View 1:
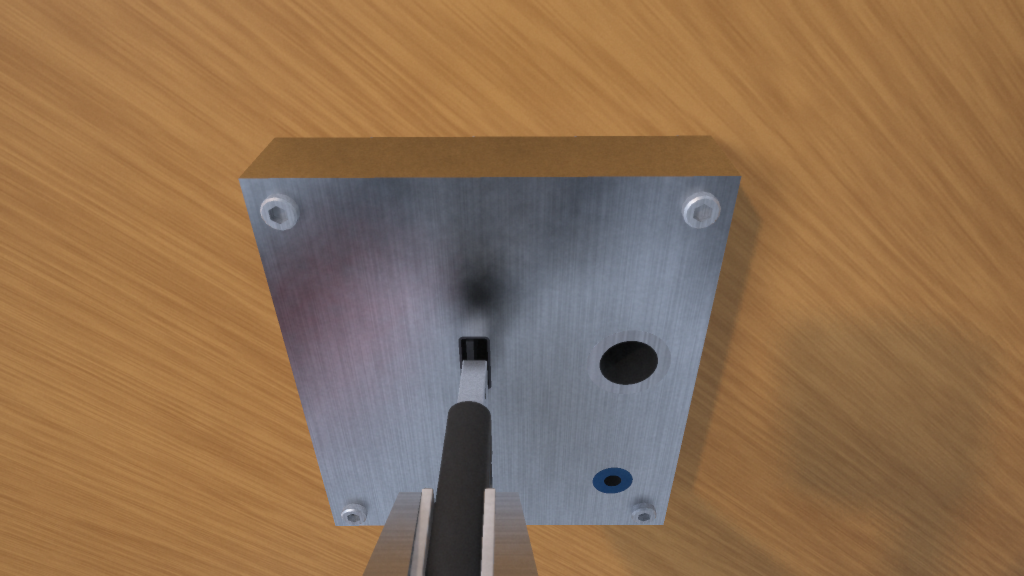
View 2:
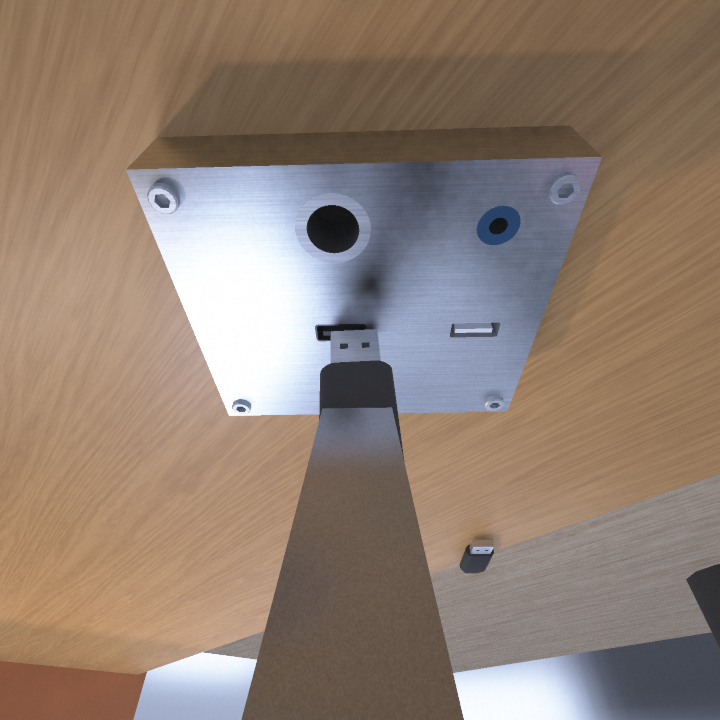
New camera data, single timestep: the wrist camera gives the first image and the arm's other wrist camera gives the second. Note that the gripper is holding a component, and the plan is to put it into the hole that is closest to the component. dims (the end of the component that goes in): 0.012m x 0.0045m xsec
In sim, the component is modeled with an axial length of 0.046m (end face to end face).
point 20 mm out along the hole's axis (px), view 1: (469, 445)
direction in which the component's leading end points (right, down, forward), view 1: [0.03, -0.61, 0.80]
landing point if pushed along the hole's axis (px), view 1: (476, 377)
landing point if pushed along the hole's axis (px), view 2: (354, 332)
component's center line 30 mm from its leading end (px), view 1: (461, 525)
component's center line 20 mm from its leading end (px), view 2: (357, 397)

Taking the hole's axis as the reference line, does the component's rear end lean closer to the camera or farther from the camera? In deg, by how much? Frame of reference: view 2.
farther, 1 deg
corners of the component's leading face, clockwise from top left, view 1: (462, 359), (486, 359), (488, 403), (465, 403)
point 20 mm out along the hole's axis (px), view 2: (338, 392)
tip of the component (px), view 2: (354, 335)

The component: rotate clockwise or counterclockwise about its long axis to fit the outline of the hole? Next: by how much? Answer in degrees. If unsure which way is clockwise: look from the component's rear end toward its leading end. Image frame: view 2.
0 deg
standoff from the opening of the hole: 1.4 mm

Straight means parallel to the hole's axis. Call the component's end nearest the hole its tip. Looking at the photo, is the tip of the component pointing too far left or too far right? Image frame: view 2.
It's pointing too far left.

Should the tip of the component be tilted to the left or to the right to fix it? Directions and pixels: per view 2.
The tip should be tilted to the right.

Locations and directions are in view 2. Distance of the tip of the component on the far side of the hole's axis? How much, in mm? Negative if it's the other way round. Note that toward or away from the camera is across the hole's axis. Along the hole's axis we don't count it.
-0.3
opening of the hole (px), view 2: (341, 332)

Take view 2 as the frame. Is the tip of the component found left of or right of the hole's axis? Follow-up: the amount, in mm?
right, 3.4 mm
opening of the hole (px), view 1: (475, 363)
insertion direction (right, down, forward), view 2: [0.00, -0.72, 0.69]
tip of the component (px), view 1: (476, 382)

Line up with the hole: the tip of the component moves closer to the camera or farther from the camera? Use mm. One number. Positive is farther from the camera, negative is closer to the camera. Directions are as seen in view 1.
-3.4

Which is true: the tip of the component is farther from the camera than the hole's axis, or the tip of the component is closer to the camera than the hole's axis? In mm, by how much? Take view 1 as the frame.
farther, 3.4 mm
